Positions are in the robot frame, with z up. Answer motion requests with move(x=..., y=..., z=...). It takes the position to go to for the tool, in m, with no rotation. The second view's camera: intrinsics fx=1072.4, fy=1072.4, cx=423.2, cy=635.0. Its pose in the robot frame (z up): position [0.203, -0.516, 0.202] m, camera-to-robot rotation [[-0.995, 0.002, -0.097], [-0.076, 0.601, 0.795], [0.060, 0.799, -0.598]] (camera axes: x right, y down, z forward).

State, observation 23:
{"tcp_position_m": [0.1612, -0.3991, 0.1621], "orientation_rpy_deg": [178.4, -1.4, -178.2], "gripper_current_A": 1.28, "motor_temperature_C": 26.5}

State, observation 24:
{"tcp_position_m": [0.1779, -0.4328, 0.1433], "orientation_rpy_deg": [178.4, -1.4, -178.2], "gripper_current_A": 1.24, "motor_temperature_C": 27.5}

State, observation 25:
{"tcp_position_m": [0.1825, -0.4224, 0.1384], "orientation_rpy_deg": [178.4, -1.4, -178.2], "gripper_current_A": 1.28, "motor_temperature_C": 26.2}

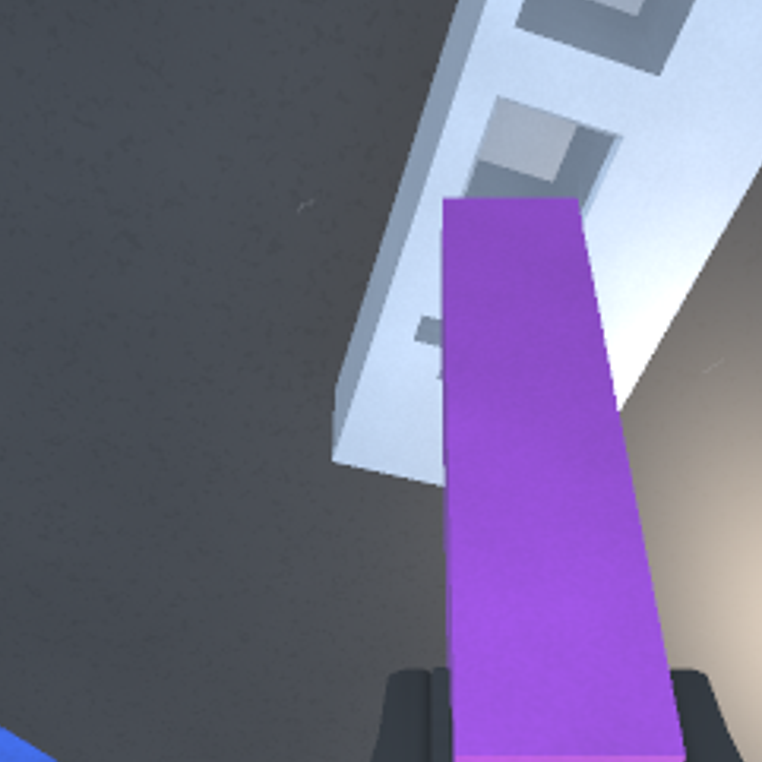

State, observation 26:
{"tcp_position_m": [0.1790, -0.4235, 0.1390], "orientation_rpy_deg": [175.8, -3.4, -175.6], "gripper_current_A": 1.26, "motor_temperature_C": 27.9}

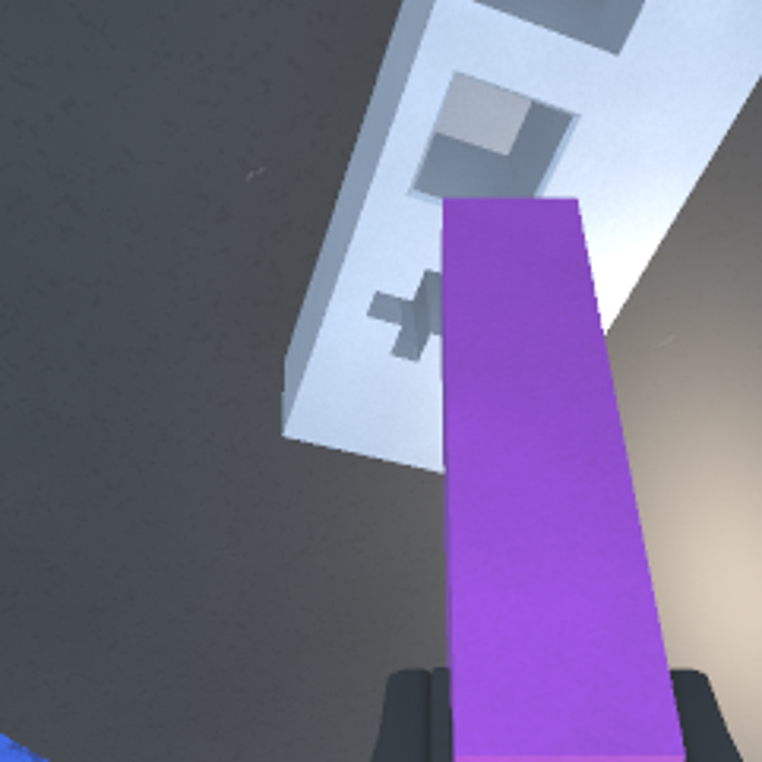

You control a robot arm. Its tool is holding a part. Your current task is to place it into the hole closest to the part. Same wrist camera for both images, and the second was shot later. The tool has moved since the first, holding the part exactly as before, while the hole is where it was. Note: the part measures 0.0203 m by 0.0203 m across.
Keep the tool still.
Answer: move(x=0.1790, y=-0.4235, z=0.1390)
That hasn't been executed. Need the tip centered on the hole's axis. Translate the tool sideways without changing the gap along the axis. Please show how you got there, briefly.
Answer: Now at [0.1790, -0.4235, 0.1390]
Move by [-0.0005, -0.0009, 0.0000]
x: 0.1790 - 0.0005 = 0.1785
y: -0.4235 - 0.0009 = -0.4244
z: 0.1390 + 0.0000 = 0.1390
=> move(x=0.1785, y=-0.4244, z=0.1390)
